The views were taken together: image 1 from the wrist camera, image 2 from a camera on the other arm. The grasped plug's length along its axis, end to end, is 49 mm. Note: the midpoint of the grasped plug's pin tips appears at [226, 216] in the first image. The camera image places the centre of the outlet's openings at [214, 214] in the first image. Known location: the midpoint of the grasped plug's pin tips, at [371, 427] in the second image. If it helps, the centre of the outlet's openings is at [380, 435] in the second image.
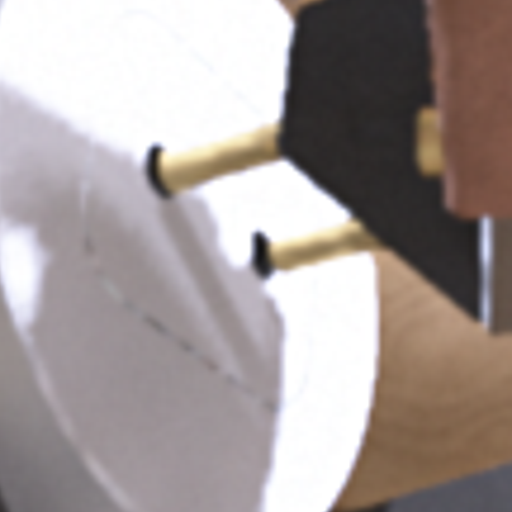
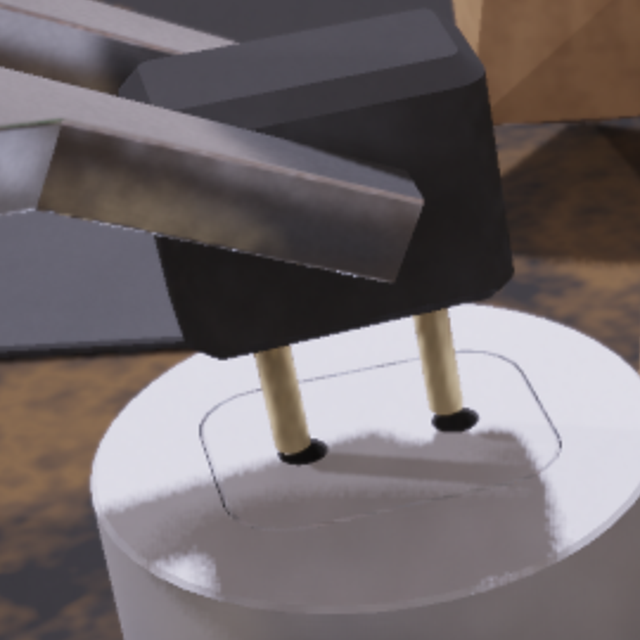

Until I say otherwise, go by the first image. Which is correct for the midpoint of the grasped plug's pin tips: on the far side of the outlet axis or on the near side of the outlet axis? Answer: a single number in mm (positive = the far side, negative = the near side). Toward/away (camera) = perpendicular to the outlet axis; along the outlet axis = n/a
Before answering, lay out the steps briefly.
The first image: leading end at [226, 216], outlet at [214, 214]
The second image: leading end at [371, 427], outlet at [380, 435]
Let g be the gap along the axis, d the offset away from the first image's camera, and s the offset downward in the first image
s ≈ 0.6 mm
In the first image it looks 1.1 mm out along the axis: 0.85 g + 0.52 d = 1.1
In the second image it looks -0.9 mm across the axis (right is positive): 0.71 d + 0.7 s = -0.9
Solving: g = 2.4 mm, d = -1.9 mm
So: -1.9
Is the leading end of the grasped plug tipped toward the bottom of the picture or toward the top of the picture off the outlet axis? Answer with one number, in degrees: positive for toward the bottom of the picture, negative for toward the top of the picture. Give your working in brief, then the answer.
Leading end at [226, 216]
20 mm back along its center line: [392, 170]
If it were straight, that would be at [397, 174]
The difference has a component of 4.6 px toward the top of the picture
At about 10.17 px/mm, that's 4.6 / 10.17 = 0.5 mm
Its tail end leans asin(0.5 / 20) = 1° that way, so its leading end points toward the bottom of the picture
So: 1
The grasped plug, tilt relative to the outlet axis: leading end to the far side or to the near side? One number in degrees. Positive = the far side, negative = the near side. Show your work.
If it were straight, the grasped plug would be seen about 59° from end-on
It's seen about 57° from end-on
Its tail end leans 59 - 57 = 2° to the near side, so its leading end points to the far side
So: 2
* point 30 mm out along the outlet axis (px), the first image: [471, 149]
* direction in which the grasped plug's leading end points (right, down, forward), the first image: [-0.88, 0.25, 0.41]
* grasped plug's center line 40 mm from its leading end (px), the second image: [313, 134]
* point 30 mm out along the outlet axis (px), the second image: [350, 220]
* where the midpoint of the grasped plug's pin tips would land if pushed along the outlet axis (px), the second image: [373, 444]
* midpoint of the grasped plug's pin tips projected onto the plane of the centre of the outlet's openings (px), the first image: [206, 221]
